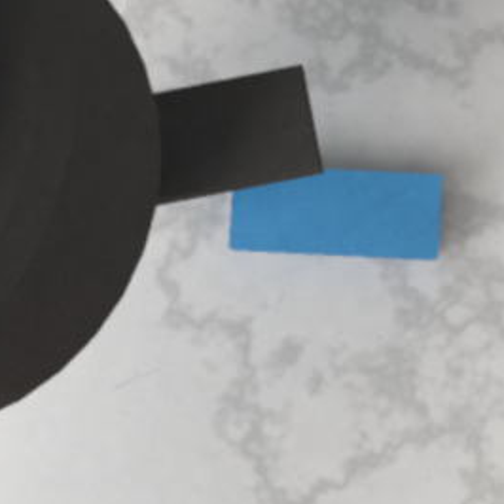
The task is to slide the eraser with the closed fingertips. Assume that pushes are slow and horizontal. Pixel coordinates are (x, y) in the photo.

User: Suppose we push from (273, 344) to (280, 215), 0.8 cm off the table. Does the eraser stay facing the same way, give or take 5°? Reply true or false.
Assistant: false
